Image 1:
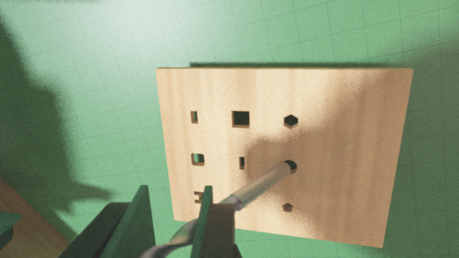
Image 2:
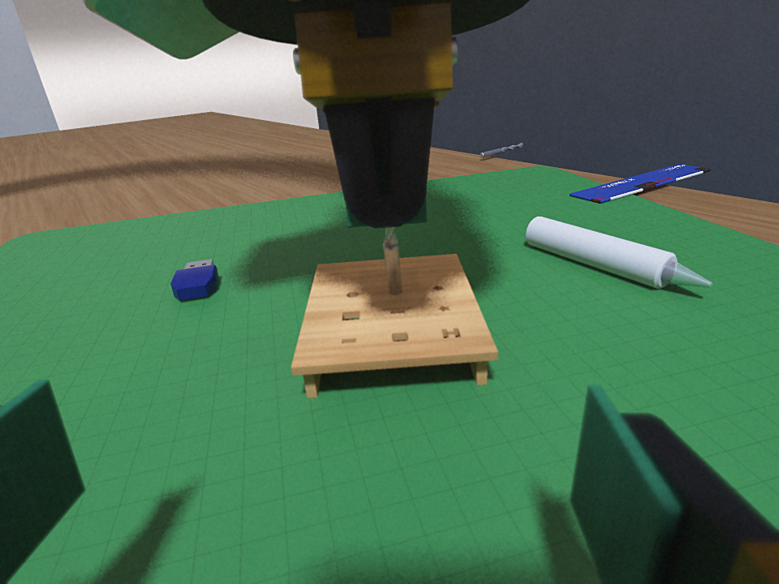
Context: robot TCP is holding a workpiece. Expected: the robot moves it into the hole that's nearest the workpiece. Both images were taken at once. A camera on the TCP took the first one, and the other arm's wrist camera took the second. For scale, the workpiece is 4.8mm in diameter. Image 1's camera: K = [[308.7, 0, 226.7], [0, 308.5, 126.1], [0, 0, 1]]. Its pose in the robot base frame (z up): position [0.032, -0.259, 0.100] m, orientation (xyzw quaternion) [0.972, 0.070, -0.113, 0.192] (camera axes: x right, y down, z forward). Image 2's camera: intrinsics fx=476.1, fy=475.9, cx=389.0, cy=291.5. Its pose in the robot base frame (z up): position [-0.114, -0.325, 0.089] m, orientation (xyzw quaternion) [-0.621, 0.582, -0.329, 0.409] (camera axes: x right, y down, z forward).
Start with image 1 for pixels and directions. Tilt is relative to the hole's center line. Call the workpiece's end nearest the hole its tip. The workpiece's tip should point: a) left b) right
a
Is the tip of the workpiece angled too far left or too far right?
Too far right
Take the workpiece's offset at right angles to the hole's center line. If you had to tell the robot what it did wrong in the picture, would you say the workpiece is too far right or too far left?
I'd say it's too far left.
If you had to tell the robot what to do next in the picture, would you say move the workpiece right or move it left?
I'd say move it right.
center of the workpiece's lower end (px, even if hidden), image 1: [284, 168]
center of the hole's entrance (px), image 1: [289, 167]
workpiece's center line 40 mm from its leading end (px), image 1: [187, 235]
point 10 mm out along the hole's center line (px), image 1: [286, 184]
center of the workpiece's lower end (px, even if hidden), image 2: [395, 290]
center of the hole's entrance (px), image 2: [395, 291]
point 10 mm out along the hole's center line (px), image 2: [393, 265]
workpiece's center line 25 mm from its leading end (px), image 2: [390, 242]
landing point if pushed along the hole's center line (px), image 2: [395, 292]
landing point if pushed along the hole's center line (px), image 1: [285, 166]
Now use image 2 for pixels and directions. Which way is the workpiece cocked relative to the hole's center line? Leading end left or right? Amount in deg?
right, 1°
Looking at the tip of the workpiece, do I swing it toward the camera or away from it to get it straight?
Toward
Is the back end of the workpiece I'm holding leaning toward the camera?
Yes.
